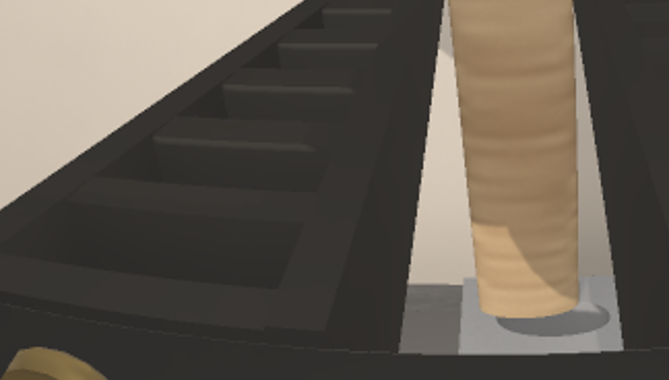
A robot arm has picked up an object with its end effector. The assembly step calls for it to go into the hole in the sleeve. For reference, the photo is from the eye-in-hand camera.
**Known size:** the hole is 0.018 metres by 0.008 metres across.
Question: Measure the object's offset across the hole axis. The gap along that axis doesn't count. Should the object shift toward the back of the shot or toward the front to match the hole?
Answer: Toward the front

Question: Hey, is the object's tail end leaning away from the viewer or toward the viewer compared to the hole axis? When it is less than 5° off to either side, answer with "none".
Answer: none

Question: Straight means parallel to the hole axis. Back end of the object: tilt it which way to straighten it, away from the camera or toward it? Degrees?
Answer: Toward the camera, 2°

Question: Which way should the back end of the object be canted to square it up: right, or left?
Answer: It should be canted right.

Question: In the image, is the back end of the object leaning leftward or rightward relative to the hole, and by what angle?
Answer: Leftward, 3°

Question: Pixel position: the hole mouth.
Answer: (553, 317)

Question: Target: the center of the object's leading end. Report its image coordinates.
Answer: (529, 305)

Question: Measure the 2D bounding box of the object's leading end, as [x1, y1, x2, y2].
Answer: [481, 292, 577, 318]

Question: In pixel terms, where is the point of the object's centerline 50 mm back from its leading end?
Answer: (512, 29)

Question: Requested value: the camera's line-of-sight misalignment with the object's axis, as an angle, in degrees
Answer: 44°

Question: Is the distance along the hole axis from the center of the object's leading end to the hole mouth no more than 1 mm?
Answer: yes

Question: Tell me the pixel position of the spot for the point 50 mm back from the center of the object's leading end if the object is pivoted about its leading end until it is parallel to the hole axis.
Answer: (534, 34)

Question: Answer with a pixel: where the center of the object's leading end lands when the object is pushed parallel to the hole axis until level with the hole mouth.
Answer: (529, 307)
